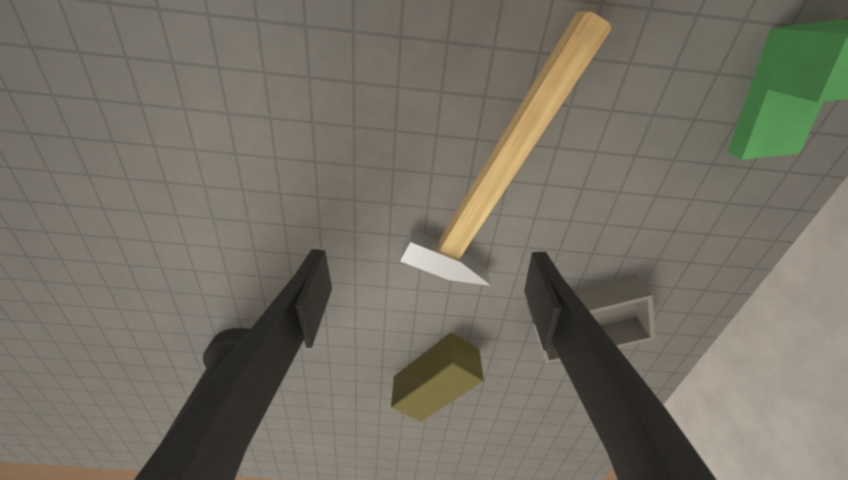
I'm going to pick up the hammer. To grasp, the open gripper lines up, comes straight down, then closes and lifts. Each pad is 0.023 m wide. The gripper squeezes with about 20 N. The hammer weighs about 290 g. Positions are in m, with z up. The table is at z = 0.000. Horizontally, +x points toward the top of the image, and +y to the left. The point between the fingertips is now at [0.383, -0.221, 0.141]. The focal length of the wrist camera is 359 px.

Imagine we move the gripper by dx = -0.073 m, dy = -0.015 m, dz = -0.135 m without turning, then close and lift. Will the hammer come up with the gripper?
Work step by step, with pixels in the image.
Open fingertips: [393, 240] and [497, 241]
Their height above the table: 0.007 m
Way in: clear.
The fingers overlap it by 0.015 m from their tips.
Width at the pads: 0.060 m
Once gripped, the pads press on it about 15° from head-on.
Weight: about 290 g
Center of mass: [448, 246], 0.011 m horizontally from the middle of where it's gripped
The pads can hold that.
Answer: Yes

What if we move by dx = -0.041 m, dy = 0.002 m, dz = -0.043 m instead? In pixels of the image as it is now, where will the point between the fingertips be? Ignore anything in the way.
[424, 279]

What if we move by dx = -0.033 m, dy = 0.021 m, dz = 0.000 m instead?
[386, 320]
